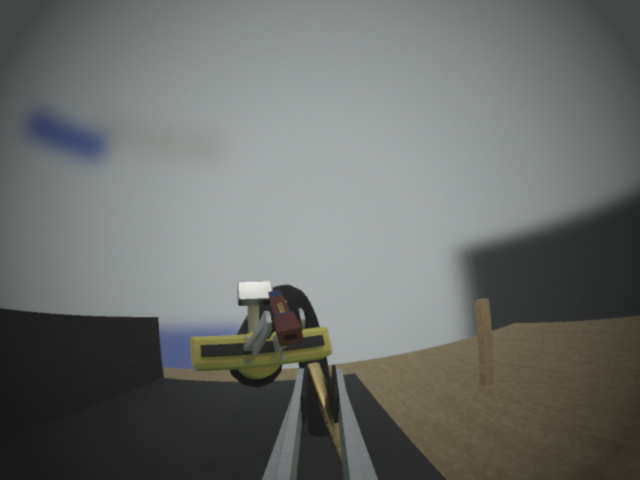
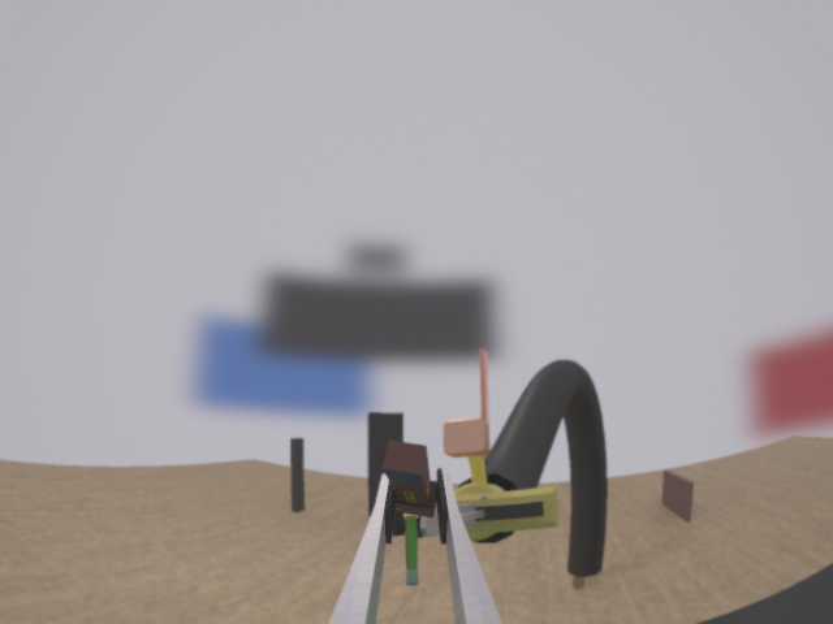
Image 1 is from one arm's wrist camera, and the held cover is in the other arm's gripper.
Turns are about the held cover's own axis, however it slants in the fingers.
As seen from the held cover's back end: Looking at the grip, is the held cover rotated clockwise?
yes
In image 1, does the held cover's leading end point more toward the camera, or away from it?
toward
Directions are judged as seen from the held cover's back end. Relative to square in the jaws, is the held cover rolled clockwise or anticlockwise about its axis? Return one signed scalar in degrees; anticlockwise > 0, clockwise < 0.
-10.5
